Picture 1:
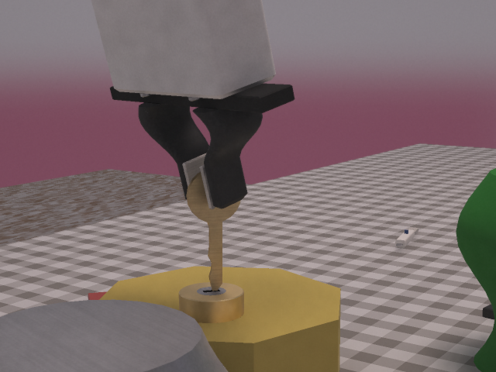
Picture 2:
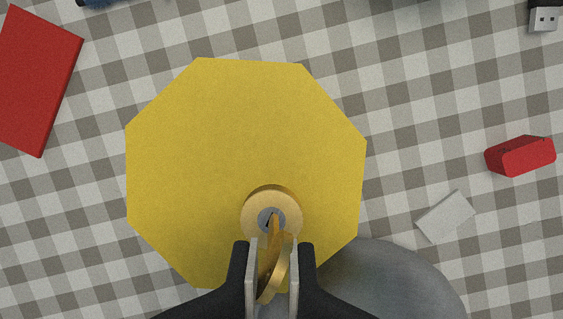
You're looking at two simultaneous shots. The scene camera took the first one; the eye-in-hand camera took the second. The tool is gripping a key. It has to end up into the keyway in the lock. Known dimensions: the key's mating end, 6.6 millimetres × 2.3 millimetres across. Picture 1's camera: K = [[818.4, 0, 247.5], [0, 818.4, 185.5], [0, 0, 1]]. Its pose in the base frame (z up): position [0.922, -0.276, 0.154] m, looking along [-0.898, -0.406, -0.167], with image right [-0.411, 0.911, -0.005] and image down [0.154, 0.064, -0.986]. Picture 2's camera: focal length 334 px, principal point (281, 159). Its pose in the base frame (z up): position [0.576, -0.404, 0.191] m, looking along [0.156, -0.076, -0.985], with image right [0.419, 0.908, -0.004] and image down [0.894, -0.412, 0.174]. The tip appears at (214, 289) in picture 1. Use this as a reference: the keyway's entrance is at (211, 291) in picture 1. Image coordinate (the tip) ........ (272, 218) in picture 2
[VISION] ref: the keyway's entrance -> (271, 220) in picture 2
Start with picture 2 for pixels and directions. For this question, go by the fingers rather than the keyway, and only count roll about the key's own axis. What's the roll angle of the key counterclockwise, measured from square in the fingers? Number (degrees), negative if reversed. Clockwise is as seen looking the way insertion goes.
-24
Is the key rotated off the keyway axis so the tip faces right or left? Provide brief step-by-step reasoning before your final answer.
Tip at (272, 218)
50 mm back along its center line: (273, 280)
If it were straight, that would be at (267, 278)
The difference has a component of 5.8 px right
At about 3.46 px/mm, that's 5.8 / 3.46 = 1.7 mm
Its back end leans asin(1.7 / 50) = 2° that way, so its tip points left
Answer: Left
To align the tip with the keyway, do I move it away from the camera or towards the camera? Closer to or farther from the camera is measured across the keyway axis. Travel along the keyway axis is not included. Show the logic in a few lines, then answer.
Picture 2: tip at (272, 218), keyway at (271, 220)
Picture 1: tip at (214, 289), keyway at (211, 291)
Let g be the gap along the axis, d the offset away from picture 2's camera, and s the offset to the right in picture 2
s ≈ 0.4 mm
In picture 2 it looks -1.1 mm out along the axis: 0.35 g + 0.94 d = -1.1
In picture 1 it looks 0.5 mm out along the axis: 0.96 g - 0.16 d - 0.24 s = 0.5
Solving: g = 0.4 mm, d = -1.3 mm
Answer: Away
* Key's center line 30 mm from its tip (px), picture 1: (214, 221)
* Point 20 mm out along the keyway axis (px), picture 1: (210, 245)
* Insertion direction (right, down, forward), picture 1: [0.01, 0.99, 0.17]
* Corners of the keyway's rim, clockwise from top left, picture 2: (272, 212), (278, 214), (270, 228), (265, 226)
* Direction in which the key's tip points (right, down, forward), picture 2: [-0.03, -0.19, 0.98]
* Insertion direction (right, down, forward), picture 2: [0.00, -0.17, 0.98]
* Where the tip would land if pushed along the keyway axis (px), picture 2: (272, 217)
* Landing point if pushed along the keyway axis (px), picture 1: (214, 290)
